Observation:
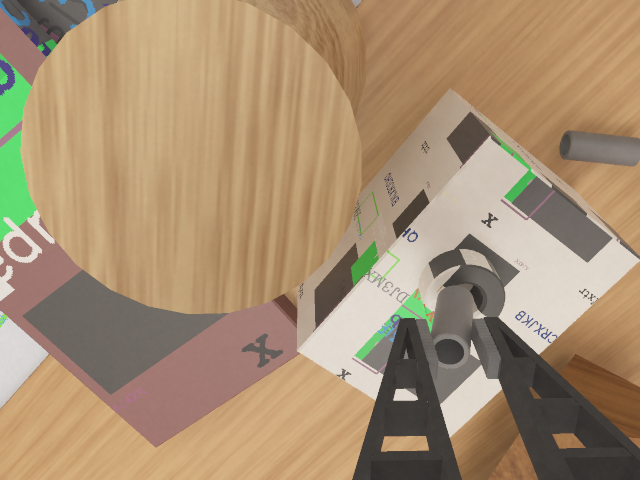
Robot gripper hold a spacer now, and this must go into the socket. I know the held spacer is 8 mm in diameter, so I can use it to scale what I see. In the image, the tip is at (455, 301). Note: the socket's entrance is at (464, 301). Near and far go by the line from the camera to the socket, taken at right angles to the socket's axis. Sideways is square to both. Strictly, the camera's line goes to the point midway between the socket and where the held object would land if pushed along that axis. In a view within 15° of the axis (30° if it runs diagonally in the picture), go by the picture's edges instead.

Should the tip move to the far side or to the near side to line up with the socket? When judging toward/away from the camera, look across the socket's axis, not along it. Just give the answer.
far side

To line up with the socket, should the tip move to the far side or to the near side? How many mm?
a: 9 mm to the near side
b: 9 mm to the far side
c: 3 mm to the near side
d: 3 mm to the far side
d

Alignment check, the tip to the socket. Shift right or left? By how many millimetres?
2 mm right

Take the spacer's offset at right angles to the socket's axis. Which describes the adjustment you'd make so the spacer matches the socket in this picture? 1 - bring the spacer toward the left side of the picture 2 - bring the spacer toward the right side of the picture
2

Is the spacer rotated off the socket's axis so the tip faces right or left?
right

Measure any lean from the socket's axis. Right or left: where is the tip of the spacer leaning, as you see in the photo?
right

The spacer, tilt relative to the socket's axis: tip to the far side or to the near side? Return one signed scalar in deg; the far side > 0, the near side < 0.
7

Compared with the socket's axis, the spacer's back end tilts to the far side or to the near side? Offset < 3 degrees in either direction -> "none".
near side
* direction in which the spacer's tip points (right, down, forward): [0.24, -0.41, 0.88]
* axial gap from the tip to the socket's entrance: 3 mm
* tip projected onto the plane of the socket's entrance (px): (453, 295)
